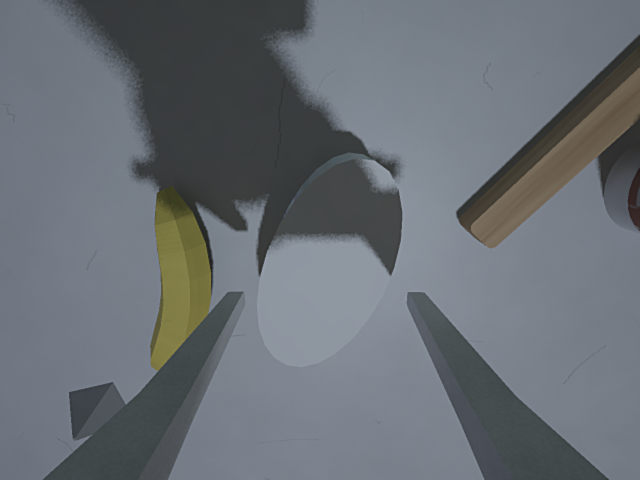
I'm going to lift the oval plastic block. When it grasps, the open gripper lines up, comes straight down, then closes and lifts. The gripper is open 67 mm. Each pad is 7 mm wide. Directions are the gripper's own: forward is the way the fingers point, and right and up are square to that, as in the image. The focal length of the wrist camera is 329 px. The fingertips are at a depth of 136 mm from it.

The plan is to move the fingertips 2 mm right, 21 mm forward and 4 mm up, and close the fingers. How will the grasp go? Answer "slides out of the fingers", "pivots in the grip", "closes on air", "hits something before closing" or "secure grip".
secure grip
